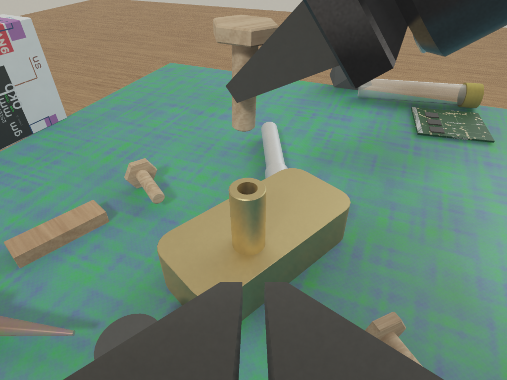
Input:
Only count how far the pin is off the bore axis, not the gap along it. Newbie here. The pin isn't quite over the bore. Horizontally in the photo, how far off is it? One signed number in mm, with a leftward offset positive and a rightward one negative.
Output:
+0.8 mm
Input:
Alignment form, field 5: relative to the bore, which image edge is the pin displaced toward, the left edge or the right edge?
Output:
Left edge
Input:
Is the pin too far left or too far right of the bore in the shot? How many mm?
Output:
Left, 0.8 mm
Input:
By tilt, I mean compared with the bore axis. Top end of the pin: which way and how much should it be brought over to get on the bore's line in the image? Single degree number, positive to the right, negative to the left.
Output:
-2.5°
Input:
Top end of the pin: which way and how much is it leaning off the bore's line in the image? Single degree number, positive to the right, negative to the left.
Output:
2.5°
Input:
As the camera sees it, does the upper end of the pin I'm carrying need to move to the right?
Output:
No
